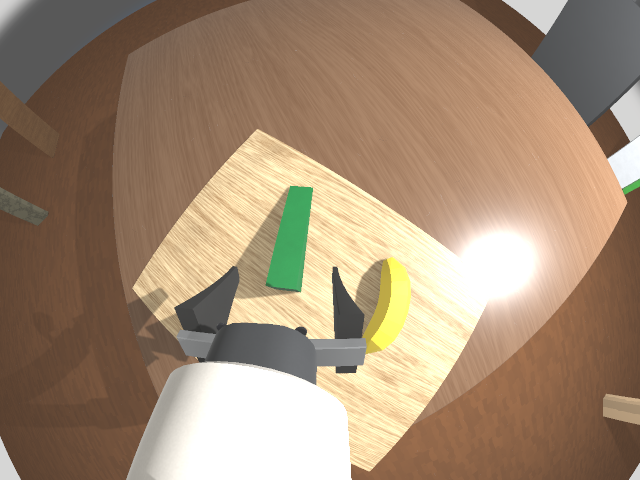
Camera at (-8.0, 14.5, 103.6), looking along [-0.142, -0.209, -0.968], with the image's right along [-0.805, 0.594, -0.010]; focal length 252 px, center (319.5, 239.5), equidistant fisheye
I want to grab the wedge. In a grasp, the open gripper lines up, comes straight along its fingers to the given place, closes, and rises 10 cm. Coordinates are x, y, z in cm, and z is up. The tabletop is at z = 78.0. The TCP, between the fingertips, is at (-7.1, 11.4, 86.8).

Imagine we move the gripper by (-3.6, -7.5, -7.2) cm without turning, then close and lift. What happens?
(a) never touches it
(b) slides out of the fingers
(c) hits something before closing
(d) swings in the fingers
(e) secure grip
e

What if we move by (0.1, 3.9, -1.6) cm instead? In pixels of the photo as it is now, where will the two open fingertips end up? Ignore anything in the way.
(273, 319) and (362, 318)

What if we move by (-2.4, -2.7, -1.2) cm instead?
(250, 229) and (335, 228)

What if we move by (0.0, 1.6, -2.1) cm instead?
(258, 293) and (344, 294)

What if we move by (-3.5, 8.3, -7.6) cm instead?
(342, 331) and (407, 327)

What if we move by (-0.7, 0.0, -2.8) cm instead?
(256, 272) and (338, 272)

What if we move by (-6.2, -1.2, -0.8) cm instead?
(300, 213) and (386, 213)

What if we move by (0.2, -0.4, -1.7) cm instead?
(241, 272) and (326, 273)

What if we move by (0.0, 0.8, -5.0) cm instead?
(261, 287) and (335, 288)
